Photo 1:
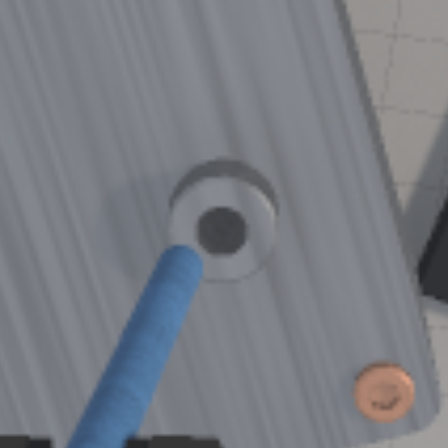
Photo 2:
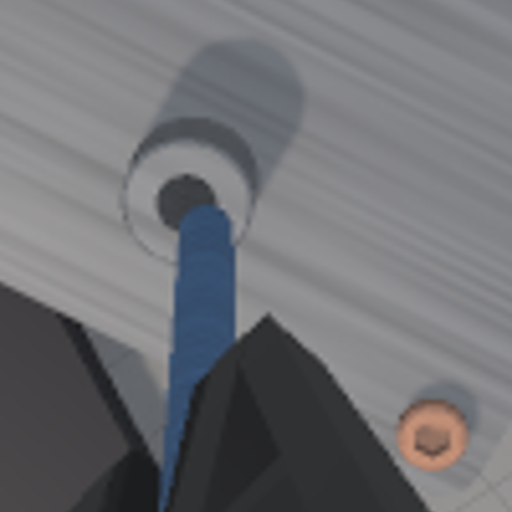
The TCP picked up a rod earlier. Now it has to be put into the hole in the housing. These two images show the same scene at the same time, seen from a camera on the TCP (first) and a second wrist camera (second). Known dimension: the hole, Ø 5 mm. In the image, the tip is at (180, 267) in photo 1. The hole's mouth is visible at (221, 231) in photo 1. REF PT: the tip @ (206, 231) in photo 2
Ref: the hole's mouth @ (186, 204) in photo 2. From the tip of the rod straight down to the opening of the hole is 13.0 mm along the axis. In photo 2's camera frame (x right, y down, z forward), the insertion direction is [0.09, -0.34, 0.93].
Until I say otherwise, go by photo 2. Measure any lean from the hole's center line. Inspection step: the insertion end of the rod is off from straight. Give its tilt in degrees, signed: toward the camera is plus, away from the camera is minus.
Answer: -3.1°
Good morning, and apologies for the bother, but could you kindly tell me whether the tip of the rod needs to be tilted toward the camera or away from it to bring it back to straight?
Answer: Toward
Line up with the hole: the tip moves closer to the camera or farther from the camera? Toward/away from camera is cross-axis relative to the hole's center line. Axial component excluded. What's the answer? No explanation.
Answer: Farther
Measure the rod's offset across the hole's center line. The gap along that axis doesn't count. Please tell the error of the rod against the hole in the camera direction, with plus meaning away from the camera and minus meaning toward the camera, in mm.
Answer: -2.7 mm
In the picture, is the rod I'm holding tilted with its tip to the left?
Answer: Yes
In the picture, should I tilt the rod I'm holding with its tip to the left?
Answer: No
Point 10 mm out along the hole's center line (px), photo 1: (218, 263)
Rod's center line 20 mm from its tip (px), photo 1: (150, 334)
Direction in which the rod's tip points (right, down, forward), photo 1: [0.17, -0.31, 0.93]
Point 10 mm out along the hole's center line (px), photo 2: (175, 244)
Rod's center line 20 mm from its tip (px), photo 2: (203, 315)
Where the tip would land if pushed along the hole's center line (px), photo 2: (219, 180)
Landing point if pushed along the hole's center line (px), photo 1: (186, 226)
